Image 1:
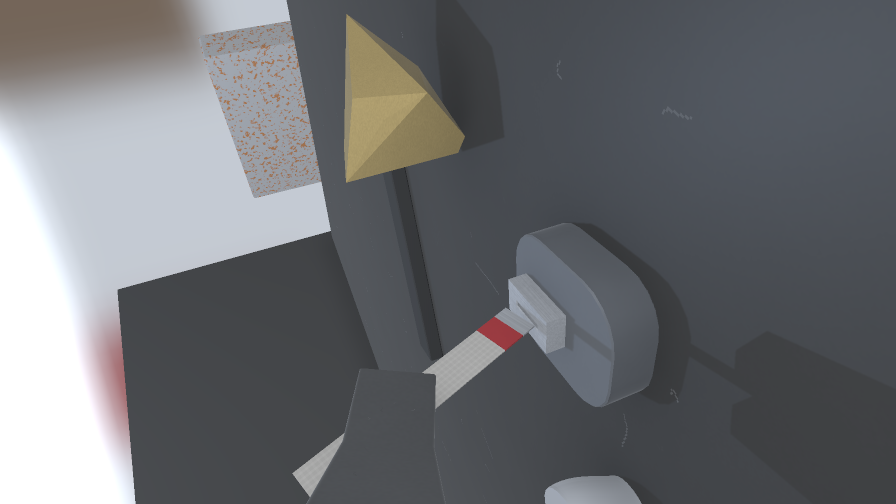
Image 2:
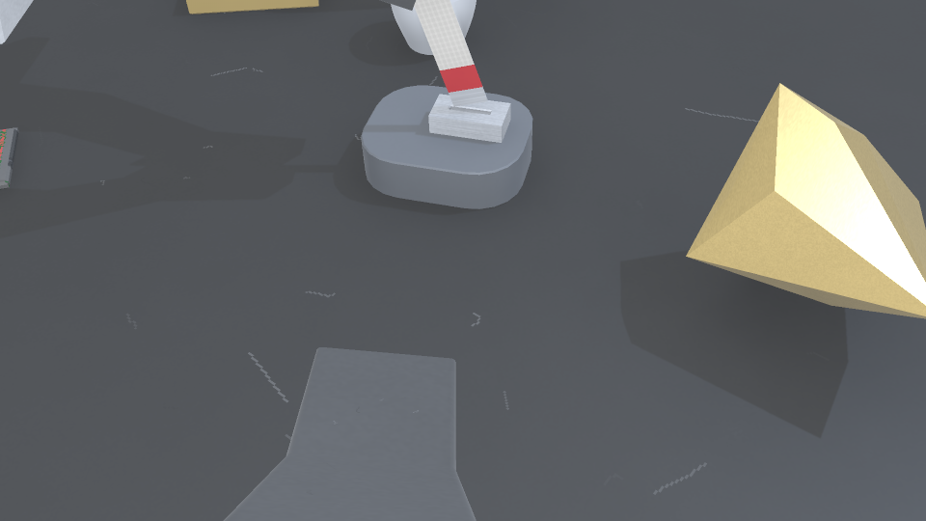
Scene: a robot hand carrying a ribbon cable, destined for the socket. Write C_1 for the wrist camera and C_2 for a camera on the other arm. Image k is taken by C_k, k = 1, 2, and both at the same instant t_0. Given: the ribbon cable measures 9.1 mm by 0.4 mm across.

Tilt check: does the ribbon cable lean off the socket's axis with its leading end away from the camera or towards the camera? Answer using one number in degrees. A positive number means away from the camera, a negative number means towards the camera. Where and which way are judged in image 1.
12
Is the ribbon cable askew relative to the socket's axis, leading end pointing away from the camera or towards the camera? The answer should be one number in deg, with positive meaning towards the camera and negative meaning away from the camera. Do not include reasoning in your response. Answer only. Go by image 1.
-12
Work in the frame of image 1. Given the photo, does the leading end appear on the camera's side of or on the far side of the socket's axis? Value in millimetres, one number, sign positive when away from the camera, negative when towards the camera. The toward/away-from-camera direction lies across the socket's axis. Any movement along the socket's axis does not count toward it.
0
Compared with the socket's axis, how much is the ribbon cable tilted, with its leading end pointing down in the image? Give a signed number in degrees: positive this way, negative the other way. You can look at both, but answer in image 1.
-16
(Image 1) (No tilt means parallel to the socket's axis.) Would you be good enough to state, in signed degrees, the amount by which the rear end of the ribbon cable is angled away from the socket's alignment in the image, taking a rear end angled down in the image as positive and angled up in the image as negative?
+16°
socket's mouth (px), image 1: x=526, y=315
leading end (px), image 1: x=519, y=317
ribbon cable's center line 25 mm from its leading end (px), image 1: x=442, y=379
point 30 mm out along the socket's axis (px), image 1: x=407, y=357
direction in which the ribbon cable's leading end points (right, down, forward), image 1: [0.73, -0.48, 0.48]
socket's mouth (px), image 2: x=469, y=109
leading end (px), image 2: x=470, y=103
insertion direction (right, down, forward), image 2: [0.03, 0.71, 0.70]
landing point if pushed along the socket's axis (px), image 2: x=471, y=109
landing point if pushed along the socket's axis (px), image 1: x=526, y=314
